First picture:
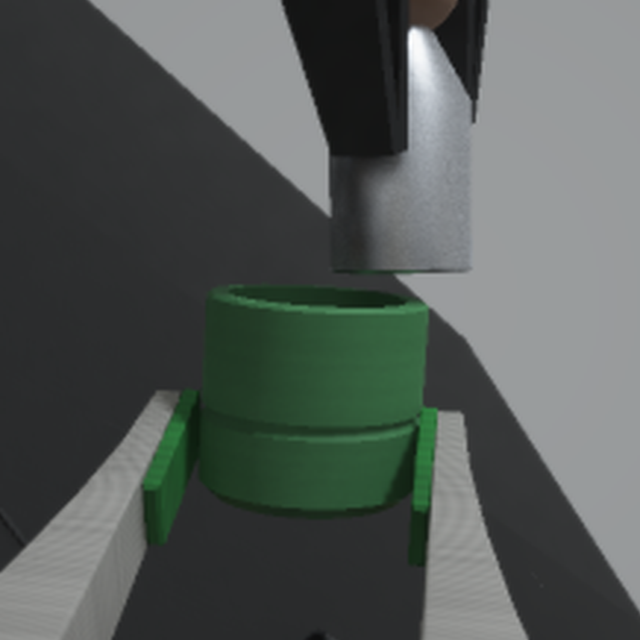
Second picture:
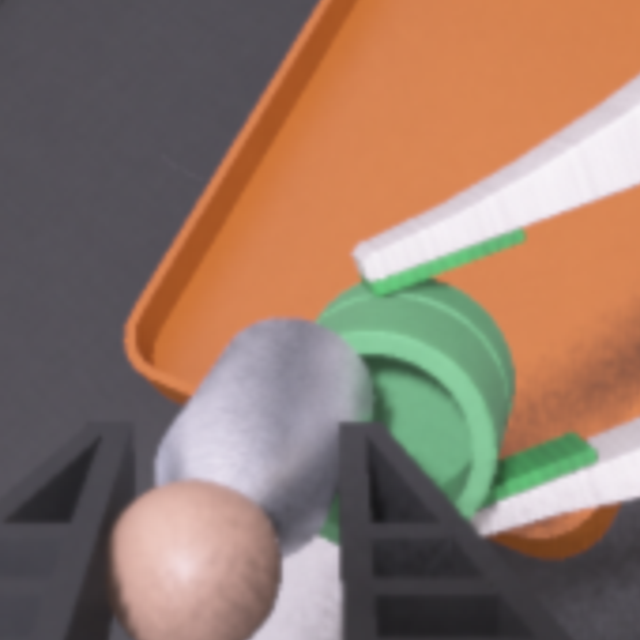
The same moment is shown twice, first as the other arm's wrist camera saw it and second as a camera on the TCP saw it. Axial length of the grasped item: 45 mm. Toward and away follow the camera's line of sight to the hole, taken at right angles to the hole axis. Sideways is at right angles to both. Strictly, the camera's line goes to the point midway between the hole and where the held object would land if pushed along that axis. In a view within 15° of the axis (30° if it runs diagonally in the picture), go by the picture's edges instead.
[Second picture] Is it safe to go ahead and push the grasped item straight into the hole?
No. Swing the grasped item's rear end 5° nearer to the camera, pivoting on its leading end. Shift the grasped item 0.0107 m to the right and 0.0027 m further from the camera. Then slide it straight in.
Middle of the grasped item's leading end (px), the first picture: (401, 272)
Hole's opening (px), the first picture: (318, 296)
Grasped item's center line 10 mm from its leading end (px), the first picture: (400, 192)
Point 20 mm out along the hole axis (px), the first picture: (328, 129)
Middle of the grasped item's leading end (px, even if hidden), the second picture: (295, 390)
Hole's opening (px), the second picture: (375, 446)
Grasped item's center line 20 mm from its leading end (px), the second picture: (245, 478)
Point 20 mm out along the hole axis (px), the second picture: (340, 522)
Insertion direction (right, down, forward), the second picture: [0.20, -0.24, 0.95]
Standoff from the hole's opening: 0.0031 m
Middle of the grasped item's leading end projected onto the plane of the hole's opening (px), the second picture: (301, 380)
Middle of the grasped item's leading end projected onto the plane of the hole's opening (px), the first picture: (399, 297)

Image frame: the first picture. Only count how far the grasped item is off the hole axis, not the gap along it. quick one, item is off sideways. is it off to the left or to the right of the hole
to the right
